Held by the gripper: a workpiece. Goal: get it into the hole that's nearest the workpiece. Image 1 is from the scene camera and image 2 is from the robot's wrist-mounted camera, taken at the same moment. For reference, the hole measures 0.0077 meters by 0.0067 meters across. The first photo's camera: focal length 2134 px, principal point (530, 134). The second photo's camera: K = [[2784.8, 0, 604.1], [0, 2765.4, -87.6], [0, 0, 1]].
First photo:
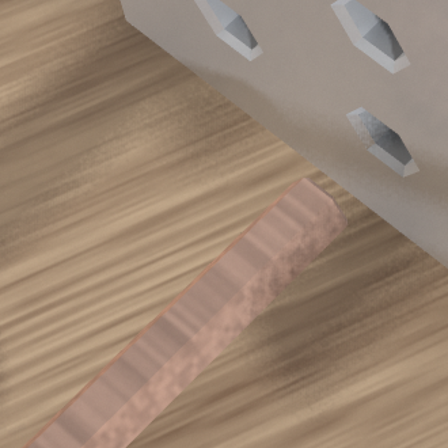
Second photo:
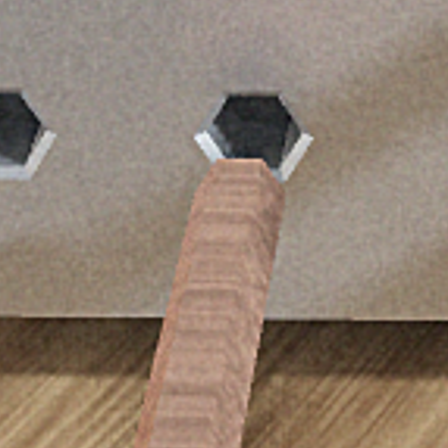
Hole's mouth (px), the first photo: (382, 142)
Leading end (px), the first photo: (323, 200)
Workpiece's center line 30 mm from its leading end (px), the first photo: (93, 428)
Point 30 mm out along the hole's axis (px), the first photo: (159, 363)
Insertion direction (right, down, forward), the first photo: [0.64, -0.66, 0.38]
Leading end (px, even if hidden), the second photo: (241, 190)
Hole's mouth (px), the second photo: (253, 137)
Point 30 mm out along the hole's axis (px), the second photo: (208, 345)
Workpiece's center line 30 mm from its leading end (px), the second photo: (193, 414)
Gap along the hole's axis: 8.2 mm
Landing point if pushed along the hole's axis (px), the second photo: (252, 139)
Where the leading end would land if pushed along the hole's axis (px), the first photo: (381, 142)
